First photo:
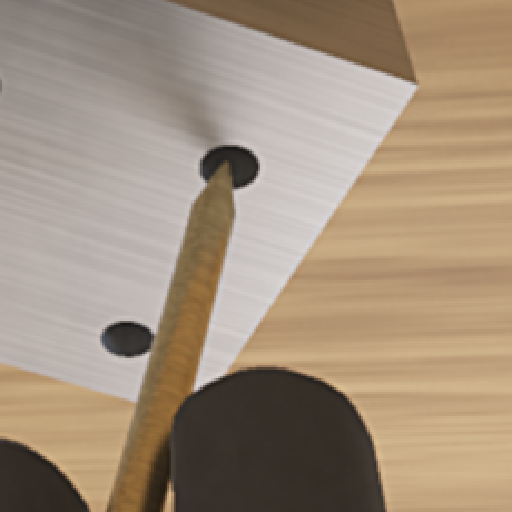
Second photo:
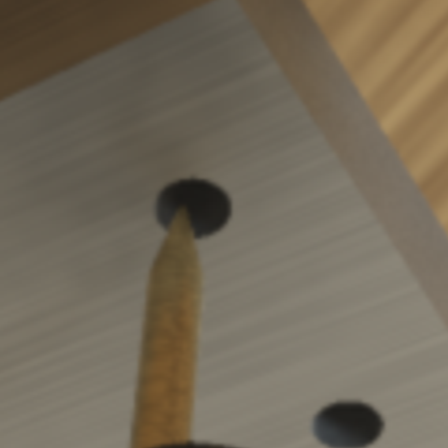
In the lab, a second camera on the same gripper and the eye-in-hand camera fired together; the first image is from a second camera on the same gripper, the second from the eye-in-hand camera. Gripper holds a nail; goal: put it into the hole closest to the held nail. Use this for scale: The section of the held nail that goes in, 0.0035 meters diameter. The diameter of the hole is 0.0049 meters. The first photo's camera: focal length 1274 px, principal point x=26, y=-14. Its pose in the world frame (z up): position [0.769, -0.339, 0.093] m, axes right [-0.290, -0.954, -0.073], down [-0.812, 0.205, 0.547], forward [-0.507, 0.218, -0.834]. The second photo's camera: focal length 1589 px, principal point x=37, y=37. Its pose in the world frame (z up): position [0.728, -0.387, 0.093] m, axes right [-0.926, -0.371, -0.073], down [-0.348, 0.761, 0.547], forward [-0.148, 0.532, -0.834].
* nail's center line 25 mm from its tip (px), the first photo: x=154, y=434
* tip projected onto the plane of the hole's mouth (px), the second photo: x=182, y=207
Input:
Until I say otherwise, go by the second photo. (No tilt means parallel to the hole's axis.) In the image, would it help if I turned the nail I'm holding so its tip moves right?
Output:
No
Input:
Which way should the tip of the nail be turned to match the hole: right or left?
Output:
Left
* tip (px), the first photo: x=226, y=163
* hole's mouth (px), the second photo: x=192, y=208
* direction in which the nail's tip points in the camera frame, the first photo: [0.30, -0.60, 0.74]
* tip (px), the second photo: x=182, y=209
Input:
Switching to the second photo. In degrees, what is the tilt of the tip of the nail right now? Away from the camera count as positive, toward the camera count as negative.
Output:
-14°
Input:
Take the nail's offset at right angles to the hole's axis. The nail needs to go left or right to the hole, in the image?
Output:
Right
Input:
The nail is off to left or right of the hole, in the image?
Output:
Left
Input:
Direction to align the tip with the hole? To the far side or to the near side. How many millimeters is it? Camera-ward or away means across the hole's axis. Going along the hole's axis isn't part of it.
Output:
far side, 0.1 mm
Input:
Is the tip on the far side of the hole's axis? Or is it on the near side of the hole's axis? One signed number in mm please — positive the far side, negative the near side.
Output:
-0.1
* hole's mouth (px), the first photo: x=229, y=167
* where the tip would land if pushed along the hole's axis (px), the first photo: x=225, y=162
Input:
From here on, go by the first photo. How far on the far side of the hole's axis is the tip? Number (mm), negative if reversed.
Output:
-0.6
